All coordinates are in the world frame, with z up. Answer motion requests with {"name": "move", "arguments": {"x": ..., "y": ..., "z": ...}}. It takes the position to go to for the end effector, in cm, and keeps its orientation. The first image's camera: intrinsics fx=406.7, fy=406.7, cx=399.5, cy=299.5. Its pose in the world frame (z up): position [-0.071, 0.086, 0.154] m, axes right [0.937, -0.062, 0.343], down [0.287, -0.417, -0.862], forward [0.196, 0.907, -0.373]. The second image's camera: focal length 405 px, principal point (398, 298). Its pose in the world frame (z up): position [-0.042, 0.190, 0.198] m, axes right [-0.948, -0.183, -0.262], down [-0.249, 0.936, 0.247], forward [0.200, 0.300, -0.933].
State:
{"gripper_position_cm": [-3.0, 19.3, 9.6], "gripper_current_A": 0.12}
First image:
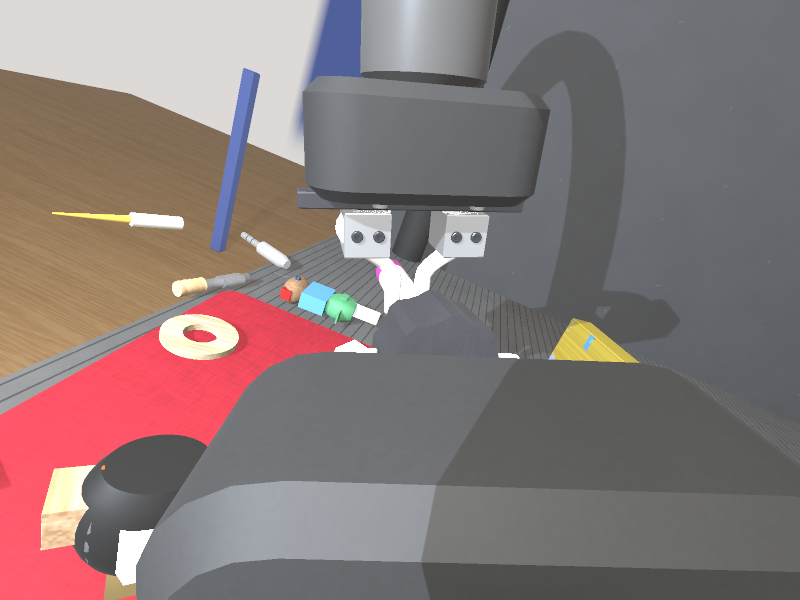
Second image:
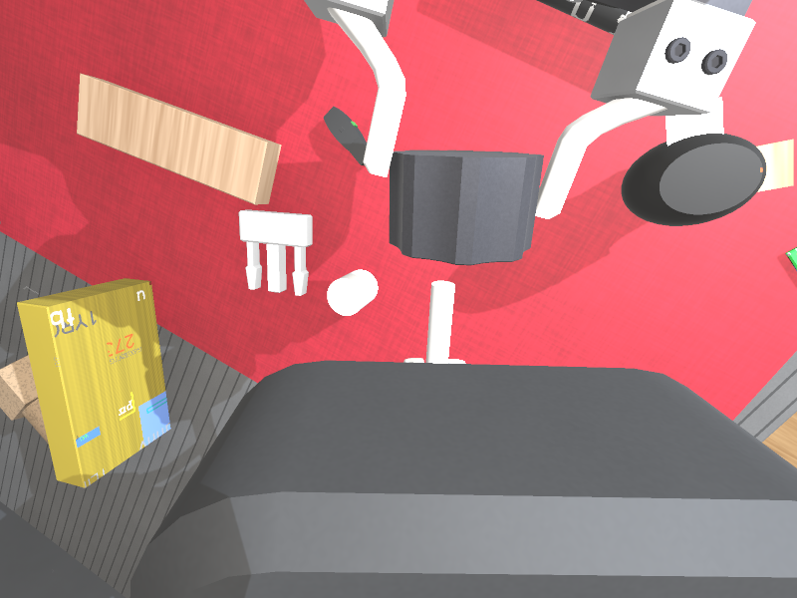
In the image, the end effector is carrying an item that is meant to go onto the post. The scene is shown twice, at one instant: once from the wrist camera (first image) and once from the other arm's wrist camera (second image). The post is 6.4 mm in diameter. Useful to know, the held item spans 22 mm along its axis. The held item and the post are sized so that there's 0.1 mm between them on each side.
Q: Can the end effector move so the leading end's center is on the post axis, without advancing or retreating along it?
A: {"name": "move", "arguments": {"x": -2.7, "y": 19.3, "z": 9.6}}
